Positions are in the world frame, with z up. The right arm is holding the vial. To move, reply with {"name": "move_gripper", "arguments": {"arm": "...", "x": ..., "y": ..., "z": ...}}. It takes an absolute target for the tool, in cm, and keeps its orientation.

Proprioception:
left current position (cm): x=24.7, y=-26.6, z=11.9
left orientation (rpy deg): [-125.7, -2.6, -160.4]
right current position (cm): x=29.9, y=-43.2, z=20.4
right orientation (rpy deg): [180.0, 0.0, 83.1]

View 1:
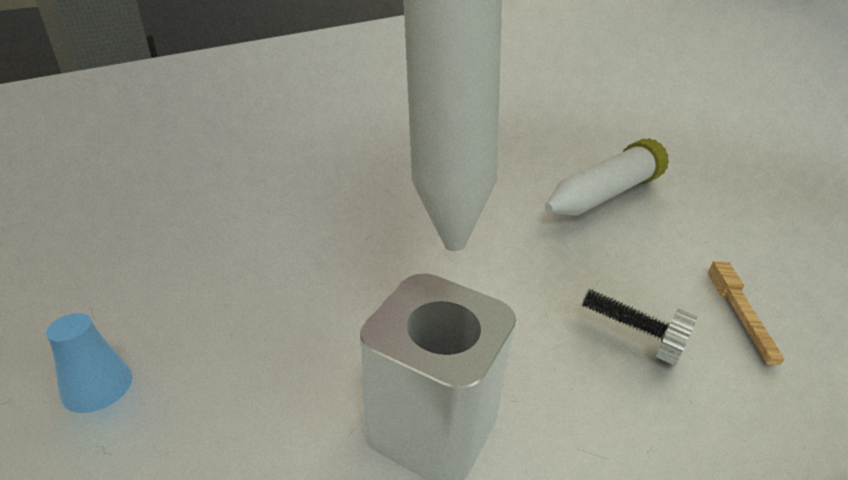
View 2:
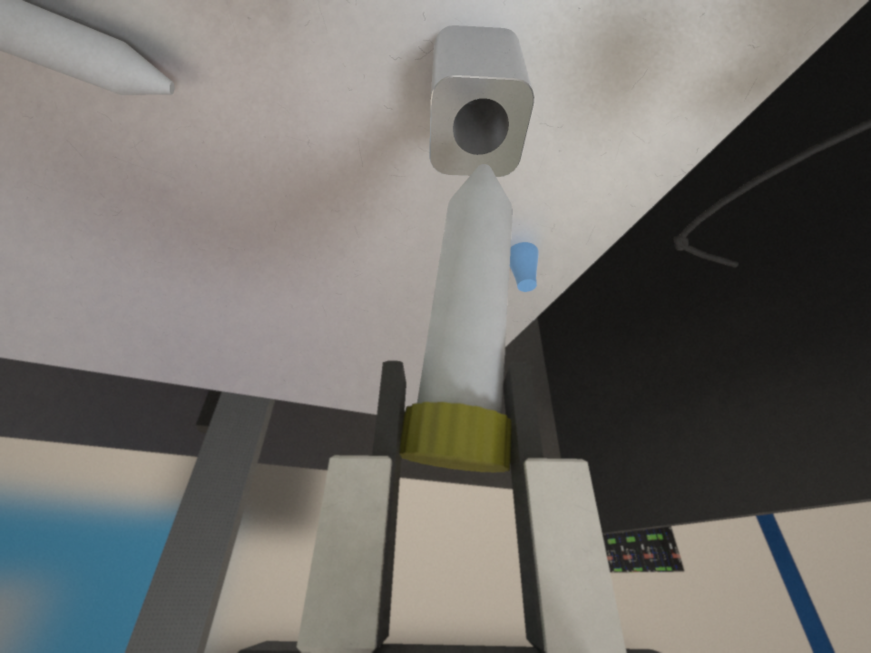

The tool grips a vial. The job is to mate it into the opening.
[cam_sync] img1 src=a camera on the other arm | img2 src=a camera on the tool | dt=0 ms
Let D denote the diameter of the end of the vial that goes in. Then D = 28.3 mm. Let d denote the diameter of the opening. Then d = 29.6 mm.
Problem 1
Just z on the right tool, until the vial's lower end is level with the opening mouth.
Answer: {"name": "move_gripper", "arguments": {"arm": "right", "x": 29.9, "y": -43.2, "z": 16.4}}
